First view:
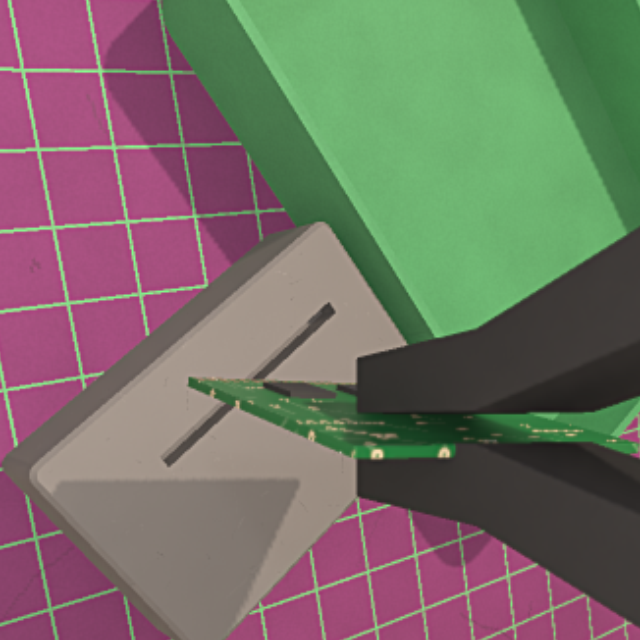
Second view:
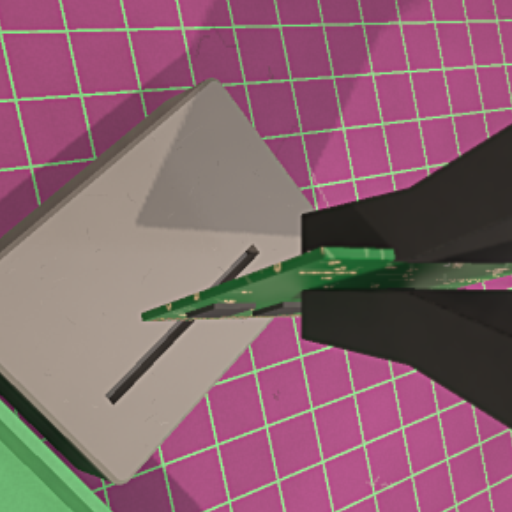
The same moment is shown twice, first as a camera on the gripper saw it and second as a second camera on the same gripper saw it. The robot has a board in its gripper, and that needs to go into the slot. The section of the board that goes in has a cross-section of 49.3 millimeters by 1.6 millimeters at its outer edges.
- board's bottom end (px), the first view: [316, 385]
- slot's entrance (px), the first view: [252, 380]
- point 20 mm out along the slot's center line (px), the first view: [298, 382]
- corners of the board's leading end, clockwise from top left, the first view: [191, 377], [424, 385], [423, 393], [190, 386]
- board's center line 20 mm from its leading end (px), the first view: [371, 404]
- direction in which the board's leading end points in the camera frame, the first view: [-0.55, -0.19, 0.81]
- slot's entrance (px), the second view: [187, 319]
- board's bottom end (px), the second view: [254, 314]
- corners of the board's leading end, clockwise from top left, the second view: [143, 313], [346, 308], [347, 315], [144, 321]
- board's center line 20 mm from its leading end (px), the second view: [311, 297]
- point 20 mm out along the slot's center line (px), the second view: [229, 318]
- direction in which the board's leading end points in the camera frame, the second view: [-0.62, 0.19, 0.76]
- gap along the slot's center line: 29 mm
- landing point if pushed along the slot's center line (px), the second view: [191, 316]
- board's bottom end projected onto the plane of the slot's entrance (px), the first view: [248, 383]
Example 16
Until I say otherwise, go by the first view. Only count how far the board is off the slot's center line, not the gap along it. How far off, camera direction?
1 mm too close to the camera.
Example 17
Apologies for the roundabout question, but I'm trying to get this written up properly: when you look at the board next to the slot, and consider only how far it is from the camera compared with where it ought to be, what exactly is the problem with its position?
It's too close to the camera
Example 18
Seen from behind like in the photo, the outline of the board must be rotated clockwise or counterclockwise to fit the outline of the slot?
counterclockwise
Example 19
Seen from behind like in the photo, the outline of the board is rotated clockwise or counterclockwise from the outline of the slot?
clockwise
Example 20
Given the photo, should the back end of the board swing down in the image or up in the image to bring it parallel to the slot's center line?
up
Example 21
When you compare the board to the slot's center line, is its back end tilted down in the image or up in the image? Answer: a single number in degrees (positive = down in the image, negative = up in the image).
8
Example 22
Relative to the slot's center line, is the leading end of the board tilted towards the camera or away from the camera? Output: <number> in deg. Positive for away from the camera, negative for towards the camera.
2
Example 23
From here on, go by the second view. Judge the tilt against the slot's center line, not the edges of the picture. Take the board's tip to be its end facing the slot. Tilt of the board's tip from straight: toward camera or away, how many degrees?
Toward, 2°
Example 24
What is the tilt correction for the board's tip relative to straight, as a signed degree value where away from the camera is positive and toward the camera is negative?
+2°
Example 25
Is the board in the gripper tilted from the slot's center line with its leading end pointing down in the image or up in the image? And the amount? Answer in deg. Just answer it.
8° down
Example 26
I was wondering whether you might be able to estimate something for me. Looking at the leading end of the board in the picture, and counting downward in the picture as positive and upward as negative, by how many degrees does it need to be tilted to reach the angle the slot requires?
-8°
